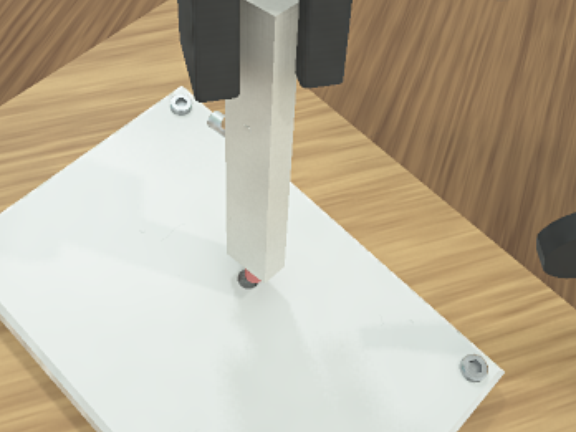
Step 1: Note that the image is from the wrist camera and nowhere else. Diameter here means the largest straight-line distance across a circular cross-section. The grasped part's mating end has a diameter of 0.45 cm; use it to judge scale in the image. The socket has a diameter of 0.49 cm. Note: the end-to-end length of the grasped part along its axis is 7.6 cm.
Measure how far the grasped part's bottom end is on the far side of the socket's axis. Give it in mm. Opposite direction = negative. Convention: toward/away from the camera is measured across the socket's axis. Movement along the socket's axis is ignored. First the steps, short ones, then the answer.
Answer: Leading end at (255, 275), socket at (248, 278)
Gap along the axis ≈ 1.1 mm
Pushed straight in, it lands at (254, 277)
Its miss has a component of 3.1 px away from the camera
Scale that way ≈ 4.05 px/mm
Offset = 3.1 / 4.05 = 0.8 mm
So: 0.8

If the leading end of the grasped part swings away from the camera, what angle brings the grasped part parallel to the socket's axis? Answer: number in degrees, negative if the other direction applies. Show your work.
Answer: Leading end at (255, 275)
50 mm back along its center line: (259, 111)
If it were straight, that would be at (286, 156)
The difference has a component of 41.6 px away from the camera
At about 4.5 px/mm, that's 41.6 / 4.5 = 9.2 mm
Its tail end leans asin(9.2 / 50) = 11° that way, so its leading end points towards the camera
So: 11

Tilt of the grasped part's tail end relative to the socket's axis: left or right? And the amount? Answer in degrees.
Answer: left, 8°

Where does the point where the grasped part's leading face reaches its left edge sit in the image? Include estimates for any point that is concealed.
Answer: (245, 273)

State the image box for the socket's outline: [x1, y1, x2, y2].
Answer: [237, 269, 258, 288]

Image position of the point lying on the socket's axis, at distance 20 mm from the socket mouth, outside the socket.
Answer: (258, 238)

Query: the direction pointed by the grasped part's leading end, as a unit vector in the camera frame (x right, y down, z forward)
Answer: [-0.01, 0.74, 0.67]
